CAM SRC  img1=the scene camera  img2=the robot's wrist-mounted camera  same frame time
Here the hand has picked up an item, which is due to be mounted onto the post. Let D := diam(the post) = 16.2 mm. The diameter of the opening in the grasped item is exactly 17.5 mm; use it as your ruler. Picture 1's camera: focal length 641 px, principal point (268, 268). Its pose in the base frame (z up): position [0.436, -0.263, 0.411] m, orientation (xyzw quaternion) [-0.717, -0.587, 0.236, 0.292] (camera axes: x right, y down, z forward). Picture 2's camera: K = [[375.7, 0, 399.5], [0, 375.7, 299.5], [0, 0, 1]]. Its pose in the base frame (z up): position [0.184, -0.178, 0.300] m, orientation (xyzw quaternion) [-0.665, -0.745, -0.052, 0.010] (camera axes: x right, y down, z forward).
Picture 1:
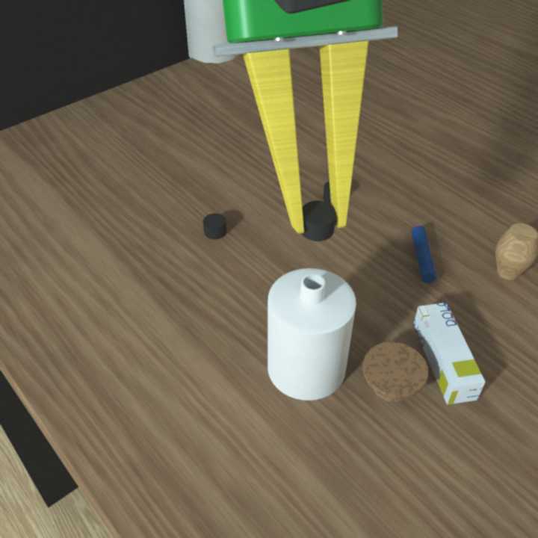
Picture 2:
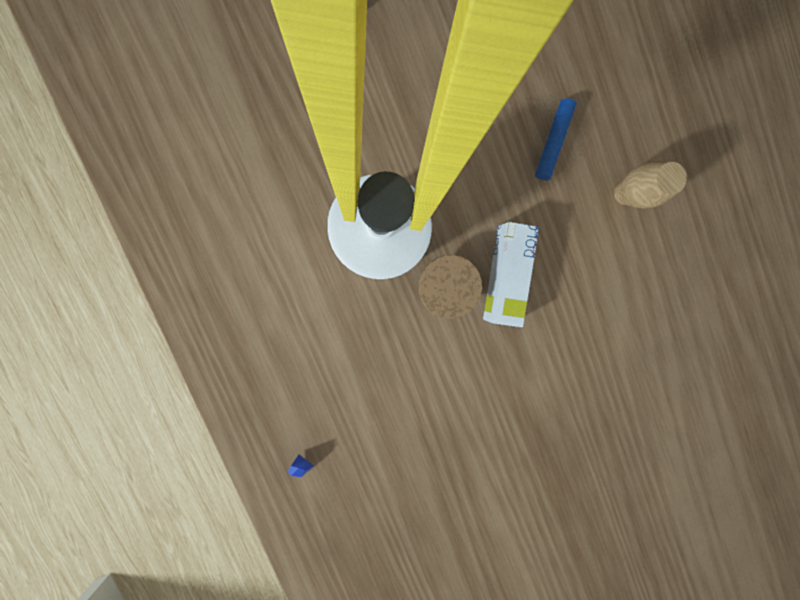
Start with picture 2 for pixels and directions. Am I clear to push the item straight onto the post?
No. Swing the item's tail end 3° toward the top of the picture, pivoting on its leading end. Then push it straight on.
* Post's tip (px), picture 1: (313, 282)
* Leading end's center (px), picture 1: (316, 229)
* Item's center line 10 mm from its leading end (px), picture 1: (318, 217)
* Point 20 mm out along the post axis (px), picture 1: (314, 261)
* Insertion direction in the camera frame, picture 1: [0.00, 0.70, 0.72]
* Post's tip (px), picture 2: (381, 222)
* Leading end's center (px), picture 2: (384, 206)
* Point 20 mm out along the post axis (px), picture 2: (382, 216)
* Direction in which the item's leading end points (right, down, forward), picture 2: [-0.10, -0.11, 0.99]
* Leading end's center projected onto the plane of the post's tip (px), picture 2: (380, 222)
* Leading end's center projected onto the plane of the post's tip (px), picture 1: (312, 282)
